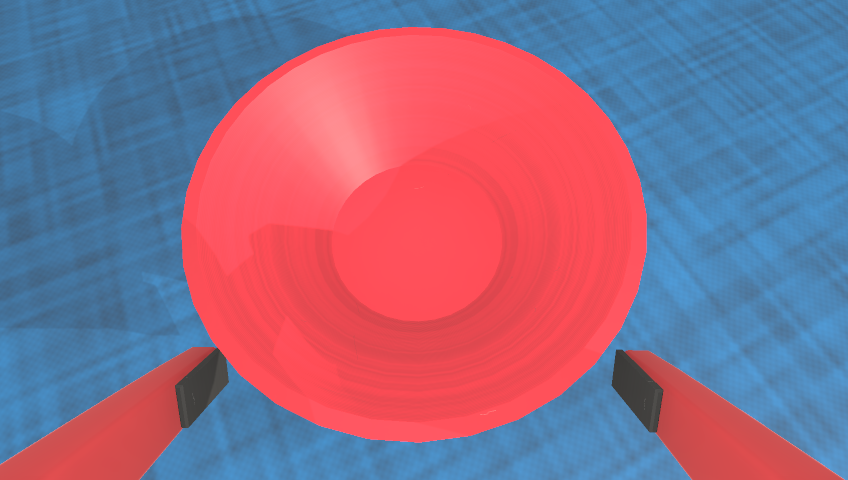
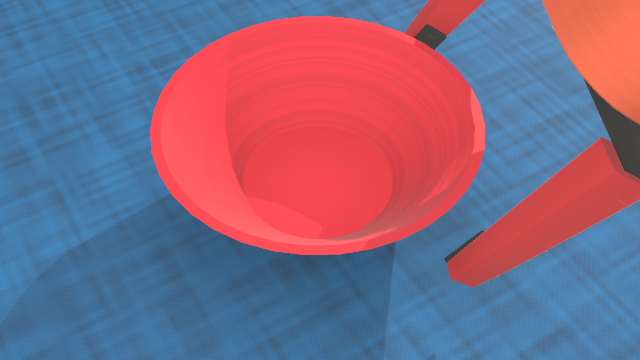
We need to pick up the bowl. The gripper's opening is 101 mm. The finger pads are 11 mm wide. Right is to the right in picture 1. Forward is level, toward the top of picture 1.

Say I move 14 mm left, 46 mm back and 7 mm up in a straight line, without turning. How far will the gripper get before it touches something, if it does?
All the way
